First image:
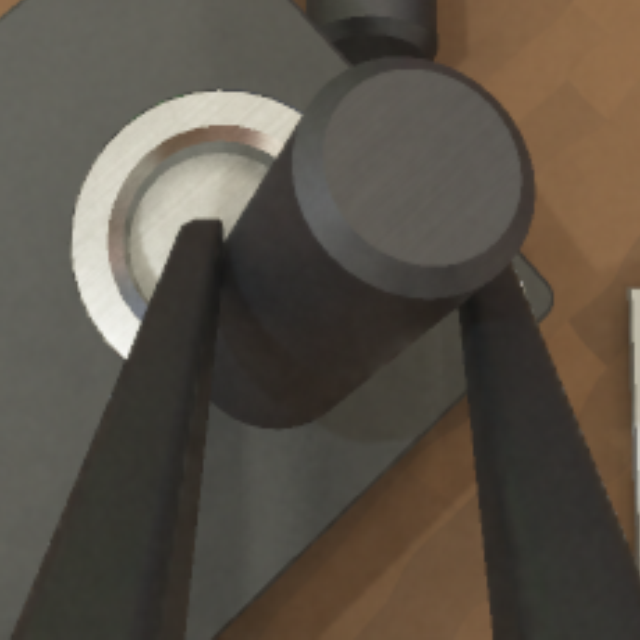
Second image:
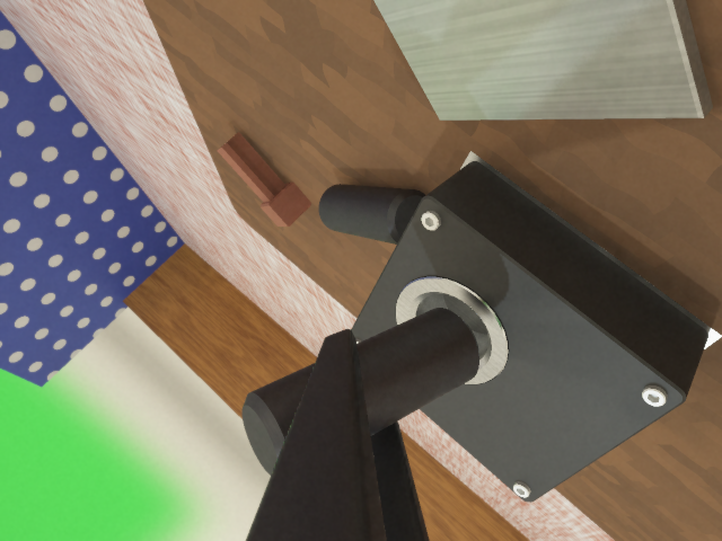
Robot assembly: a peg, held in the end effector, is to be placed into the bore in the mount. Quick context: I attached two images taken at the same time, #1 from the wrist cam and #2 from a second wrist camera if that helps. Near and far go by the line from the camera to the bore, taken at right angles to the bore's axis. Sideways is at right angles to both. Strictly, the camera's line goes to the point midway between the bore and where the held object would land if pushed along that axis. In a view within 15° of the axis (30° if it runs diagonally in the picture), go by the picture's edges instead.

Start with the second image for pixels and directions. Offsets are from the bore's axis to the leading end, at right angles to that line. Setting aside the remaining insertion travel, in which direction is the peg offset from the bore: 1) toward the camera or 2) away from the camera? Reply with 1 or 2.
1

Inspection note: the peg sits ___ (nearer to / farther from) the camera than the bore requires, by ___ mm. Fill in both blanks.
Nearer to, 12.5 mm

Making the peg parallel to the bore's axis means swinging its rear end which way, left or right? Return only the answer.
right

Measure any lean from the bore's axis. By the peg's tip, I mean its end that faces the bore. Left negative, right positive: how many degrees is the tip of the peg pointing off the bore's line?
17°

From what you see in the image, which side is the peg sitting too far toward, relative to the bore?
The right

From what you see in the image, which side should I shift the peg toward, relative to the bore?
The left
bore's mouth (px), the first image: [221, 237]
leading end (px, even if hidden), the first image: [270, 339]
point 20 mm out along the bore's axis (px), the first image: [224, 231]
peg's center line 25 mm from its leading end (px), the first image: [324, 277]
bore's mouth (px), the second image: [447, 333]
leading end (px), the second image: [456, 341]
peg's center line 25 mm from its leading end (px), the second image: [380, 380]
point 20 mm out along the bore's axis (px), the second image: [411, 373]
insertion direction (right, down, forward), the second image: [0.58, -0.47, 0.66]
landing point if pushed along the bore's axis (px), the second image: [477, 317]
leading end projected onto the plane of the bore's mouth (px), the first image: [265, 336]
